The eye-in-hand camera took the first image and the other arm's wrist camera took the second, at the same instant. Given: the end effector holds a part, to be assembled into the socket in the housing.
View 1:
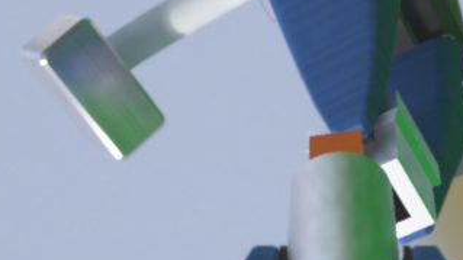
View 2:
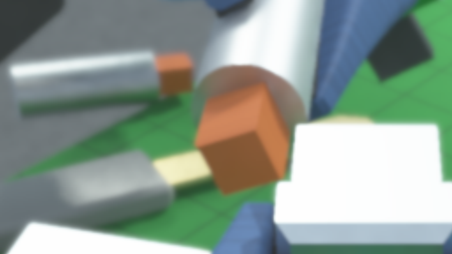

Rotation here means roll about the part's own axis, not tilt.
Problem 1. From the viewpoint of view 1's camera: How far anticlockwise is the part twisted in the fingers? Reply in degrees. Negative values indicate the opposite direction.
8
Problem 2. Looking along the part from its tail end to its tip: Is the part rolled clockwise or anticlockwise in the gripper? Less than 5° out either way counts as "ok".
anticlockwise
